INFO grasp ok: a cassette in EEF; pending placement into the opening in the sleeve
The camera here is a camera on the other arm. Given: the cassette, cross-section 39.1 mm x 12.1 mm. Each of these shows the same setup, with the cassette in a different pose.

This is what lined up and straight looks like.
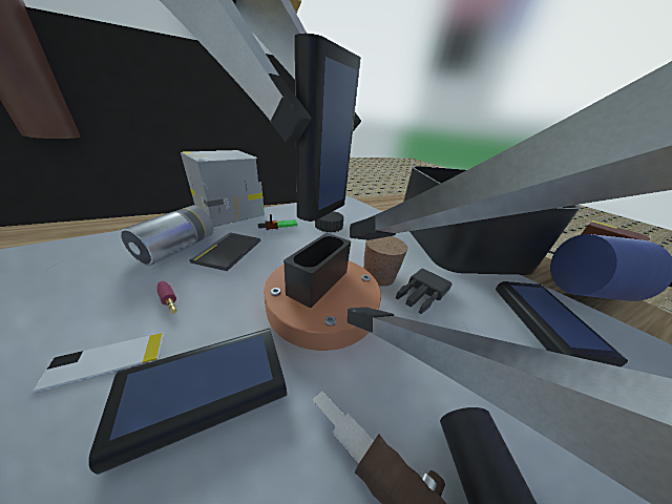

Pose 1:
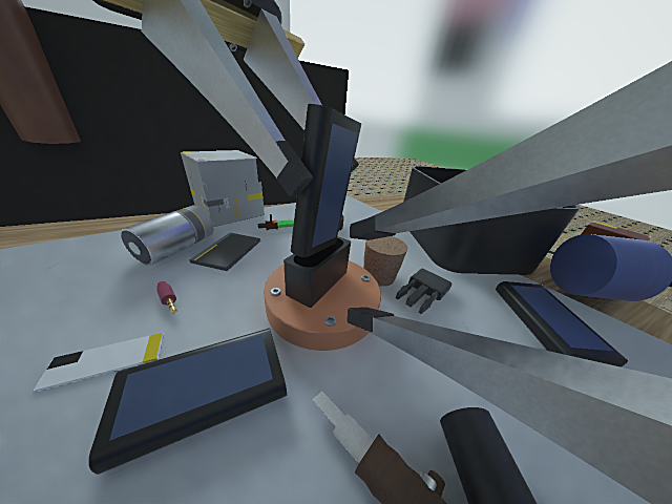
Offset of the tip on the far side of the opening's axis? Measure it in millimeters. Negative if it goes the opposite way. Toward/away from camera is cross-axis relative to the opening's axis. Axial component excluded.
-5
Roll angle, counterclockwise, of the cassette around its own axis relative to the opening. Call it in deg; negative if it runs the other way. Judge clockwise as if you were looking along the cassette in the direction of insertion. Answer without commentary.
0.0
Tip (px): [315, 246]
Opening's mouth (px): [320, 250]

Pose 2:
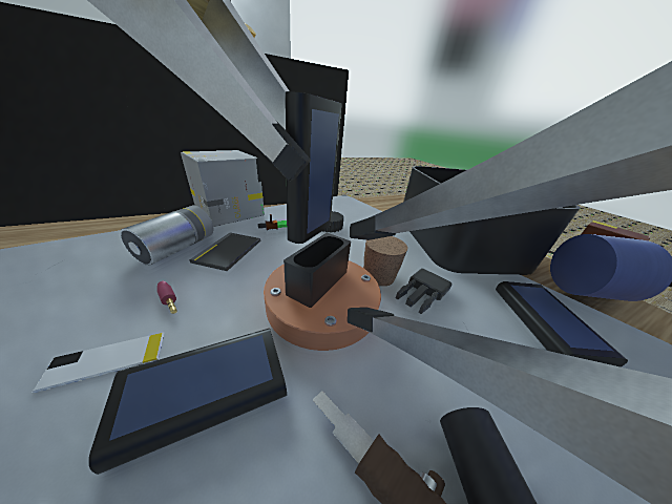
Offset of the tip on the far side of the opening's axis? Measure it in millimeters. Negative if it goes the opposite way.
5
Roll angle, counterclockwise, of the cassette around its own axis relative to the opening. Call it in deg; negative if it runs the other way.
4.0
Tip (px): [310, 231]
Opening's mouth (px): [320, 250]

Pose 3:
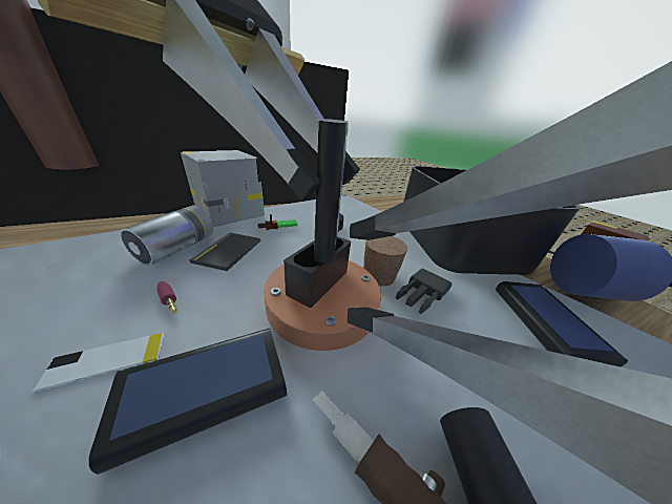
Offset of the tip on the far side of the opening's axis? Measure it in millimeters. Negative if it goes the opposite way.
1
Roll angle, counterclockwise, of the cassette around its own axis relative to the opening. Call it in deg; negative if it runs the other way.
26.5
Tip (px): [326, 246]
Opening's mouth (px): [320, 250]

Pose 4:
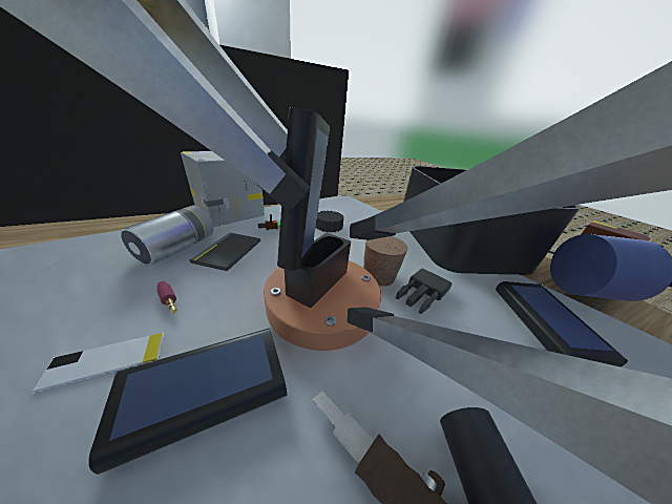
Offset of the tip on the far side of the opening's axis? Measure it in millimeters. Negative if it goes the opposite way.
-13
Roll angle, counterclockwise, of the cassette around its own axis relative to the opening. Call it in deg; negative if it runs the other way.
22.0
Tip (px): [296, 255]
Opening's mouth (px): [320, 250]

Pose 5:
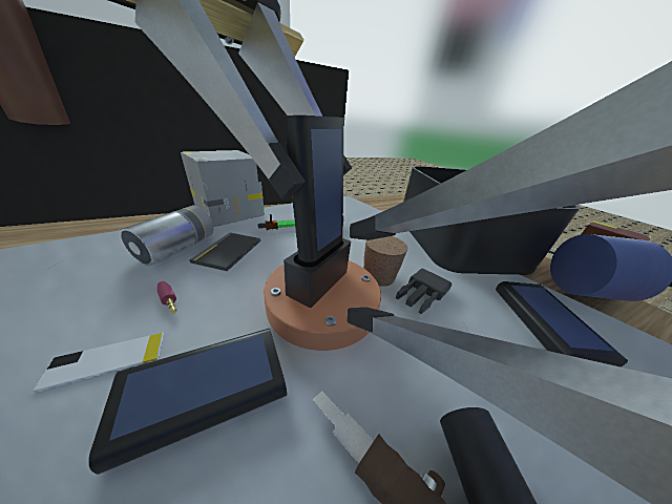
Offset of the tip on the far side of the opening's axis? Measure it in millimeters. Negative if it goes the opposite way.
-3
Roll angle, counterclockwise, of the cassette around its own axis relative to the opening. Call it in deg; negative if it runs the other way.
0.0
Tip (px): [322, 247]
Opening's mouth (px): [320, 250]

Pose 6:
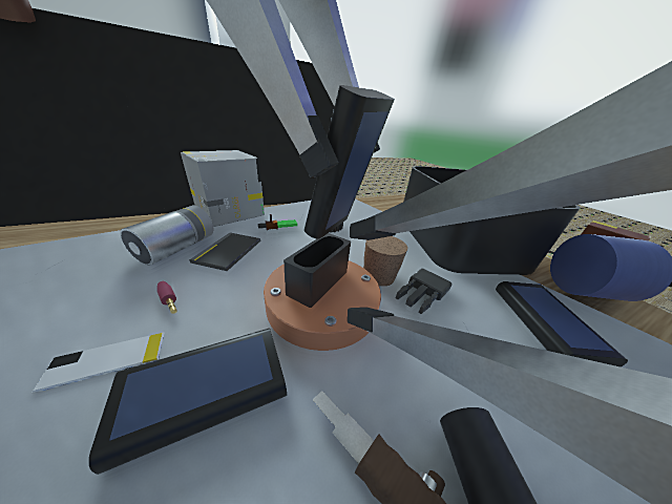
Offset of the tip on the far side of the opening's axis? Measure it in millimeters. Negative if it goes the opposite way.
6
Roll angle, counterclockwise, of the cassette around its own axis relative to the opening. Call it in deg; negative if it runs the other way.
0.0
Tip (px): [327, 223]
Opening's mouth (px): [320, 250]

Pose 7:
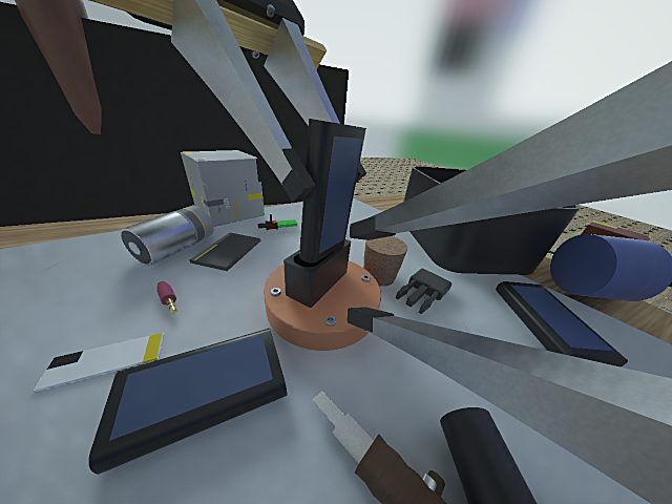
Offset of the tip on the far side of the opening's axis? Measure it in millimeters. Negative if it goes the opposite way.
-2
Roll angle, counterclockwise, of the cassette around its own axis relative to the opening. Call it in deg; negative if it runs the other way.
-3.2
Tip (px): [323, 249]
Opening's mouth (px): [320, 250]
